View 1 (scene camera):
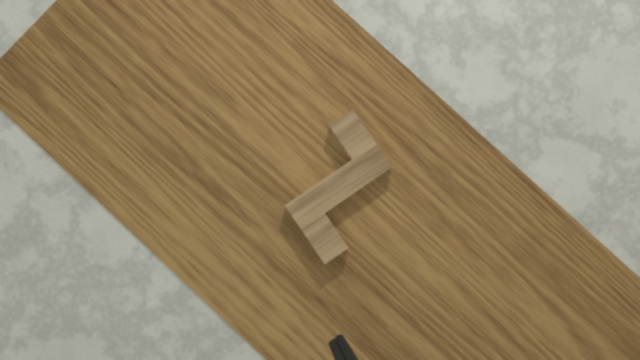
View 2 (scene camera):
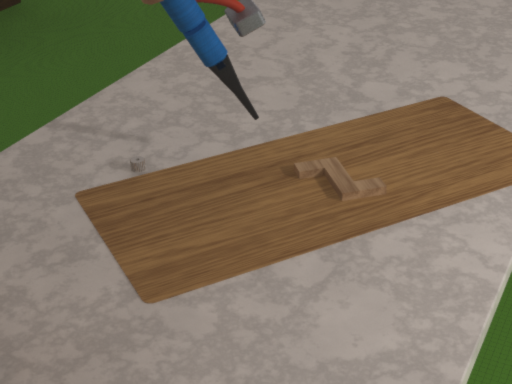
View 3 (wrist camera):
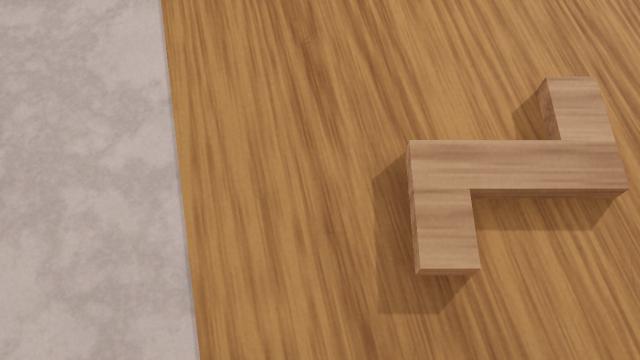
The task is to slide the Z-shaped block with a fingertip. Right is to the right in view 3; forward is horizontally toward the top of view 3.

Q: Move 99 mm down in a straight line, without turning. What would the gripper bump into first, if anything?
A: The table
